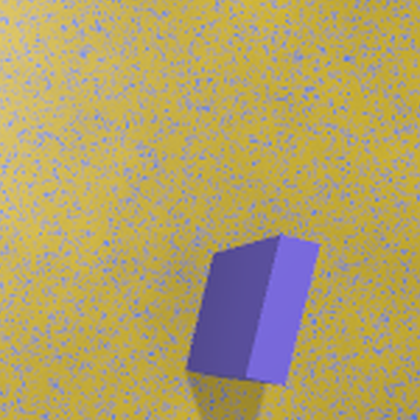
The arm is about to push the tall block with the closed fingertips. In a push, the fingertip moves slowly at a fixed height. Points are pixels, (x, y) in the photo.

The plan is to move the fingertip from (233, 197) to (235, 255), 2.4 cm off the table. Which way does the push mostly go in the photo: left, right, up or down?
down

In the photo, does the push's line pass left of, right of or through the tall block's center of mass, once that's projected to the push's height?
Through it

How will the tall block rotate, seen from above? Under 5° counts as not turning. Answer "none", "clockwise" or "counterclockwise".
none
